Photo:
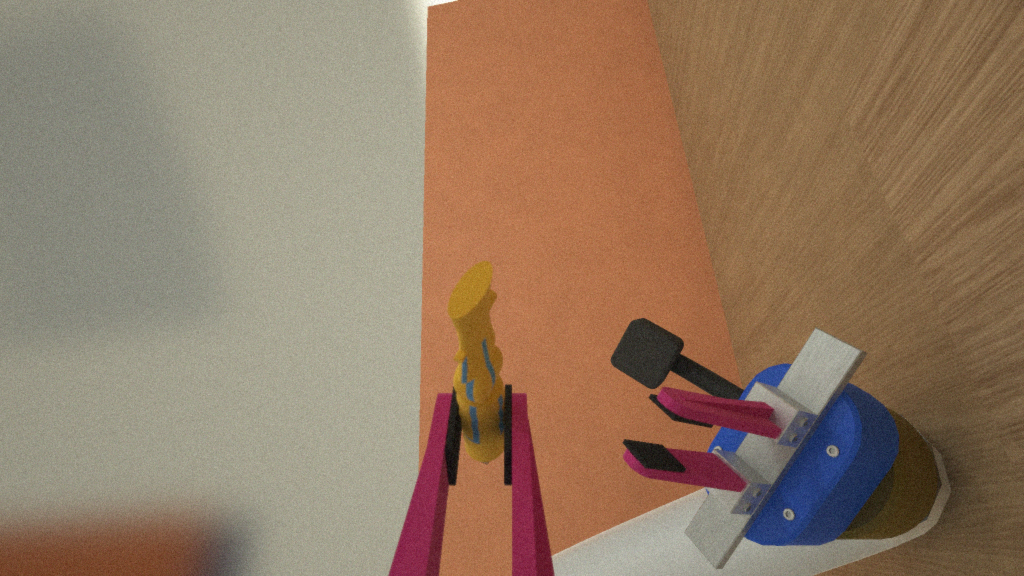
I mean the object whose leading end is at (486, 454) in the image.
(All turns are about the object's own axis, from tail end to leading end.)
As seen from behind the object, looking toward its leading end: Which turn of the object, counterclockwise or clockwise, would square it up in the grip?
counterclockwise
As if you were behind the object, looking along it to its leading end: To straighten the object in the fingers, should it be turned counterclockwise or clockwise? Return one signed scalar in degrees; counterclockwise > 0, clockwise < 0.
22
